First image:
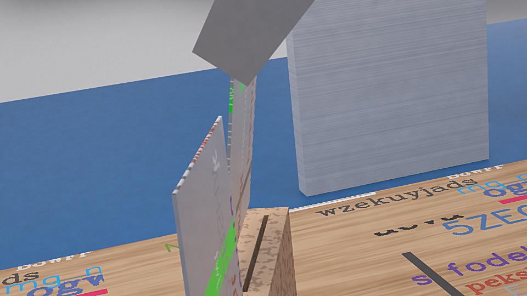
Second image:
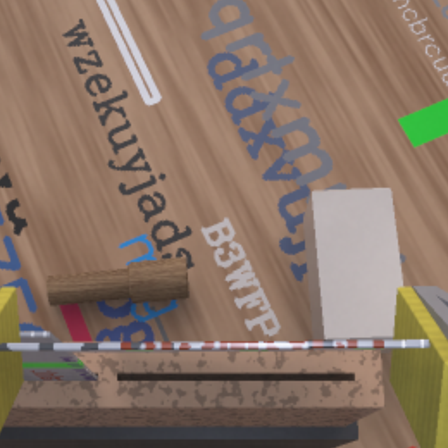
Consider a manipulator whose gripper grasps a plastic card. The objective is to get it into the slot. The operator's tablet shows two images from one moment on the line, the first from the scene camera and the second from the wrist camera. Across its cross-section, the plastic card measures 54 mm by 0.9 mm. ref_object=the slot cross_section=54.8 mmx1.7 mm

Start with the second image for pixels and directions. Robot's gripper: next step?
Swing the plastic card's rear end 4° right and 10° up in the image, pivoting on its tip. Shift the plastic card 1 mm right and 6 mm down in the image. Then push it straight in.
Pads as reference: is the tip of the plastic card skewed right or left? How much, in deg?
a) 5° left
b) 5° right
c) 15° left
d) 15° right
b
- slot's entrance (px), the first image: [256, 249]
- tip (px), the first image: [236, 241]
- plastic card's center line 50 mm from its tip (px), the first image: [244, 85]
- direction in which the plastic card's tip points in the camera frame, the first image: [-0.06, 0.92, 0.39]
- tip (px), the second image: [233, 349]
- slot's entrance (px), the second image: [235, 377]
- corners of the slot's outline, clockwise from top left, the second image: [120, 373], [351, 373], [352, 380], [119, 380]
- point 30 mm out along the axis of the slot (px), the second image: [239, 355]
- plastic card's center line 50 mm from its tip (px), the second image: [217, 347]
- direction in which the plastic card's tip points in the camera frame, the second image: [0.09, 0.17, 0.98]
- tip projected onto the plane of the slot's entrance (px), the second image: [232, 351]
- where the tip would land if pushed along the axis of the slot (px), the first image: [237, 251]
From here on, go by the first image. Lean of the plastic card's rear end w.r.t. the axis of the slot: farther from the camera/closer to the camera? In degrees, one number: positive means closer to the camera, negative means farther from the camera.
+6
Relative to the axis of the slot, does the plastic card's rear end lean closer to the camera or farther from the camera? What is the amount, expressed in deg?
closer, 6°
